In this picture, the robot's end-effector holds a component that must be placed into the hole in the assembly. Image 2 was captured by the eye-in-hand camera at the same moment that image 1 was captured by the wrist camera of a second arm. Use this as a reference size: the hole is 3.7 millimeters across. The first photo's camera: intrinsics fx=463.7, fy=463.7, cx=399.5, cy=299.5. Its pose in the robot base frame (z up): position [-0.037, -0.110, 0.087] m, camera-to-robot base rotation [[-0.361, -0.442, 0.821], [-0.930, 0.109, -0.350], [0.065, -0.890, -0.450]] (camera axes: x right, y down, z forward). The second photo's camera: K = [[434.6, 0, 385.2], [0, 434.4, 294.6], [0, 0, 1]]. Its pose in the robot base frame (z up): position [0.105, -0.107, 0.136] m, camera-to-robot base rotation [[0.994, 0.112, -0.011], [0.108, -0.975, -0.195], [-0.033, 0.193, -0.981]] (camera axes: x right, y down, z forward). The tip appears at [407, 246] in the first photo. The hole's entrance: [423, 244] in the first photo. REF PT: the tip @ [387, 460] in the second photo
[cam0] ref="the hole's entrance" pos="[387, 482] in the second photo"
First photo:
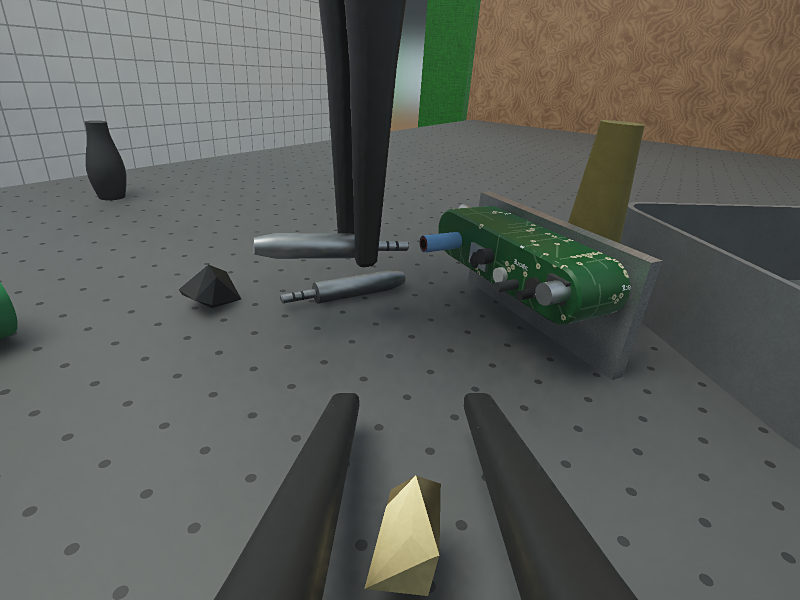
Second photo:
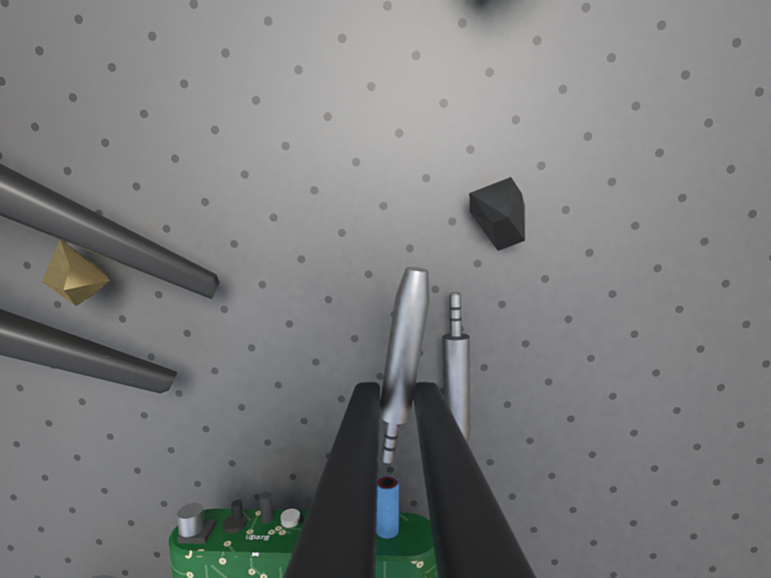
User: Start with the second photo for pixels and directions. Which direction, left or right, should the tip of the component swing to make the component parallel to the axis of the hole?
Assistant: Right
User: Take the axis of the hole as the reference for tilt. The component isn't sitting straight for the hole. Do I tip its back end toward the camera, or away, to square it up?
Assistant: Away
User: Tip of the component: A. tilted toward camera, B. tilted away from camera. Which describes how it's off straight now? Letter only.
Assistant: B
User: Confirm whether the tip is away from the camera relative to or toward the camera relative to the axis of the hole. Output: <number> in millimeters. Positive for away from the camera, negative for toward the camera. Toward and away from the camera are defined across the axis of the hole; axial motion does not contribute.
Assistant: 0
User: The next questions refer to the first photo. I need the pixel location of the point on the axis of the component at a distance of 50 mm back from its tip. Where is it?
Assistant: [265, 246]
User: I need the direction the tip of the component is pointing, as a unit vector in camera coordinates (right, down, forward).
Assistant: [0.93, -0.04, 0.35]
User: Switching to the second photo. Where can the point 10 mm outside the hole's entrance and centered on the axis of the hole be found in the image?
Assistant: [387, 449]
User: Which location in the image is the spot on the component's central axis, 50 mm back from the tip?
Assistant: [414, 283]
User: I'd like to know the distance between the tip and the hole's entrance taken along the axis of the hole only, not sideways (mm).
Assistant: 7 mm
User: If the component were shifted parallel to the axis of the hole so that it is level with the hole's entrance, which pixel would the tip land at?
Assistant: [387, 482]
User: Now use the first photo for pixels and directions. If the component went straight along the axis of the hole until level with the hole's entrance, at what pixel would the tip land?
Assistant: [423, 244]
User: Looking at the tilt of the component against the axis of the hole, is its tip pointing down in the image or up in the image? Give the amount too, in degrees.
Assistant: Down, 6°
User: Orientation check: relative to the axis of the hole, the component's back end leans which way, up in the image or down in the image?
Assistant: Up
